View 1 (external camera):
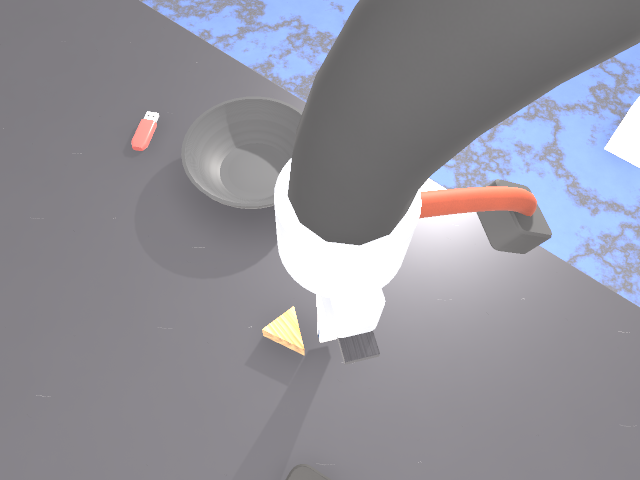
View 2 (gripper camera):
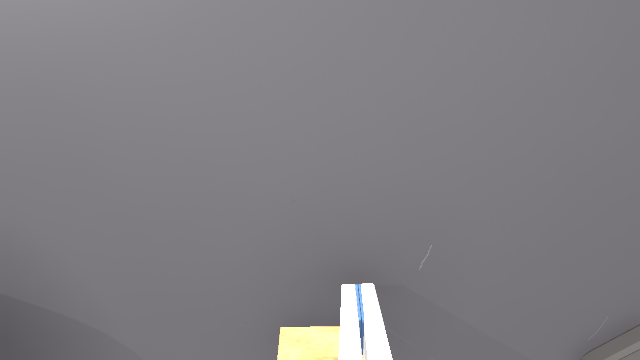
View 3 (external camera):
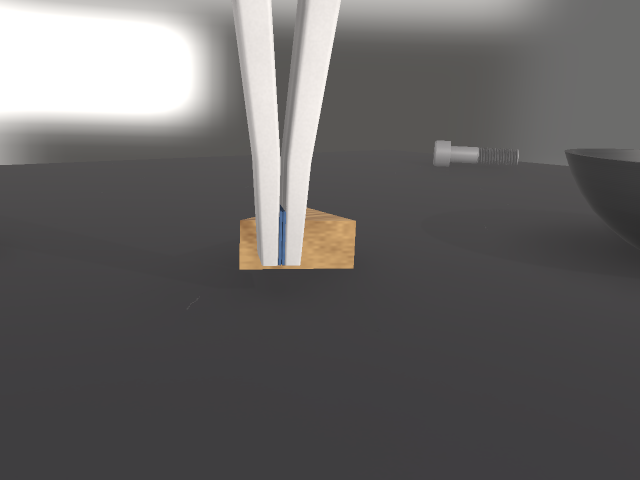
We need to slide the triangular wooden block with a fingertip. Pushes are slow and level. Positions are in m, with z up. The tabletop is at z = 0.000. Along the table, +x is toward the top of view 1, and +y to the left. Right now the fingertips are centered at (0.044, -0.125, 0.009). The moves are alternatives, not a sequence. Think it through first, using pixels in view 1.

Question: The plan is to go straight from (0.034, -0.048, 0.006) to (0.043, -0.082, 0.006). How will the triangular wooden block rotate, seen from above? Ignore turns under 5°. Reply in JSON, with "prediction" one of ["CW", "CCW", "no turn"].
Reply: Center of mass: (287, 331)
Path: (230, 346) to (274, 336)
Looking along the push, its line passes 0.002 m right of the center of mass.
The fingertip meets that side 50° from head-on, so it slides along it, and the force ends up left of the center of mass.
That turns it clockwise.
Answer: {"prediction": "CW"}

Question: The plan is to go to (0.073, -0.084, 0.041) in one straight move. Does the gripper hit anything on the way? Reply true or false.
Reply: Path of the gripper's tip: (328, 334) to (276, 285)
Height above the table: 0.009 m to 0.041 m
Nothing is in the way.
Answer: false

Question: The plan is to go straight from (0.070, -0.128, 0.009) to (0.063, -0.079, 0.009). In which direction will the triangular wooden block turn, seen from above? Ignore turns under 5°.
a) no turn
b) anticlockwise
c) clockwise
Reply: Center of mass: (287, 331)
Path: (331, 304) to (271, 312)
Looking along the push, its line passes 0.017 m right of the center of mass.
Pushing on the right turns it counterclockwise.
Answer: b

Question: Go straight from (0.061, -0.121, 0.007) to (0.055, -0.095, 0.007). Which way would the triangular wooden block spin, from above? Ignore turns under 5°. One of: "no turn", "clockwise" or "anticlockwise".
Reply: Center of mass: (287, 331)
Path: (323, 315) to (291, 322)
Looking along the push, its line passes 0.006 m right of the center of mass.
Pushing on the right turns it counterclockwise.
Answer: anticlockwise

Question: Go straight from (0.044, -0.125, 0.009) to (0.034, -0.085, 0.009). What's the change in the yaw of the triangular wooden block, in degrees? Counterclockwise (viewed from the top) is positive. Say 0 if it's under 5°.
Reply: Center of mass: (287, 331)
Path: (328, 334) to (277, 346)
Looking along the push, its line passes 0.011 m left of the center of mass.
Pushing on the left turns it clockwise.
Answer: -68

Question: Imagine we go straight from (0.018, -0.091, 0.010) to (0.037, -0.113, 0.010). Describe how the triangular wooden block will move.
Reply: Center of mass: (287, 331)
Path: (285, 367) to (313, 342)
Looking along the push, its line passes 0.021 m right of the center of mass.
Pushing on the right turns it counterclockwise.
Answer: It slides, and turns counterclockwise by about 35° (seen from above).
